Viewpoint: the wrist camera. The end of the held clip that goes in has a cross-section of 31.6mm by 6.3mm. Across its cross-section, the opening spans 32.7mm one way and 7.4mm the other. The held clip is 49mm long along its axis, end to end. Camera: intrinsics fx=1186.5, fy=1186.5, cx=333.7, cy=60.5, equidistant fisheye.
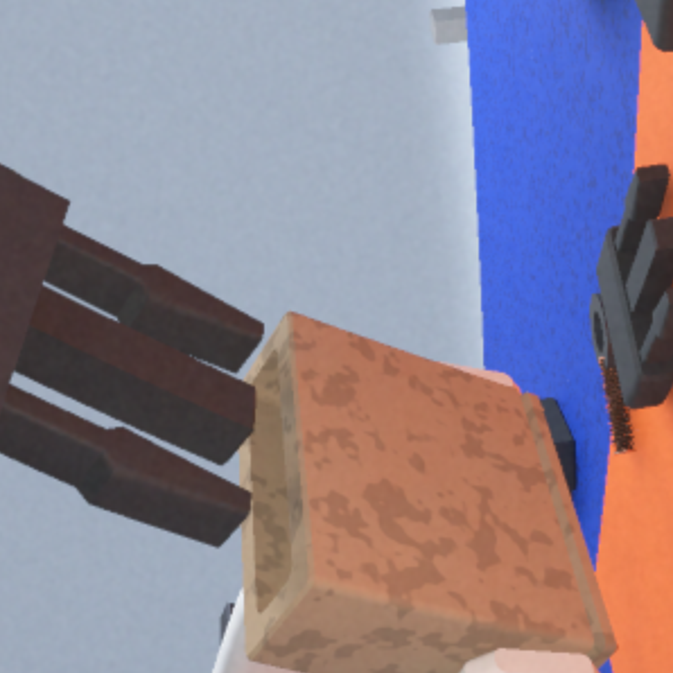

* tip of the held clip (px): (242, 428)
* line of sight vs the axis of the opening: 70.4°
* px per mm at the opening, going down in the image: 9.8
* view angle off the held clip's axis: 72.5°
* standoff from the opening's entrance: 3 mm
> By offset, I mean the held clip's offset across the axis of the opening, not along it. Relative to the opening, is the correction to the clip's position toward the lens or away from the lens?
Toward the lens
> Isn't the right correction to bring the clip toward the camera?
Yes
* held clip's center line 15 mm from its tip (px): (109, 367)
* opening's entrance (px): (267, 471)
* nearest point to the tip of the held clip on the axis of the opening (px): (236, 461)
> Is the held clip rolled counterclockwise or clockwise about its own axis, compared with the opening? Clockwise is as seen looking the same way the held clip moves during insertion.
clockwise
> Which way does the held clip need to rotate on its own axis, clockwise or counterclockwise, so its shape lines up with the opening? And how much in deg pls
2.3° counterclockwise
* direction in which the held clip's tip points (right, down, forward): [0.85, 0.47, 0.23]
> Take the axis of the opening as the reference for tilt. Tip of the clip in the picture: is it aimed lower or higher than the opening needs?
lower
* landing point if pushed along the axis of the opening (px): (272, 437)
